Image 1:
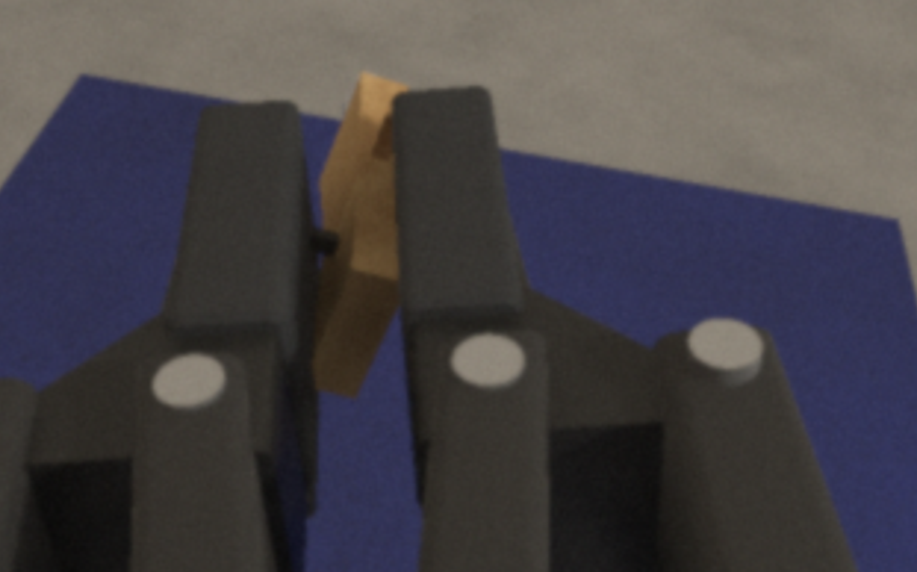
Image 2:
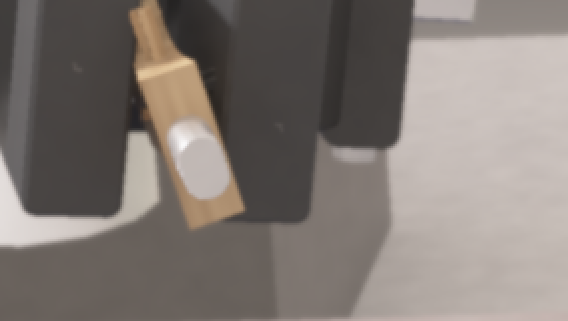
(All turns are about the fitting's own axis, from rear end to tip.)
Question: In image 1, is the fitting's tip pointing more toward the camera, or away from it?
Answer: away

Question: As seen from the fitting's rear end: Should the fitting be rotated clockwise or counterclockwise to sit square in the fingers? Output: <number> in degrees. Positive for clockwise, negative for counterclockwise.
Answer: -23

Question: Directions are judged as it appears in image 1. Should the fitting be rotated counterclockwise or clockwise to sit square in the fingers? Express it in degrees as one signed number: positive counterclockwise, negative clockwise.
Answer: 23
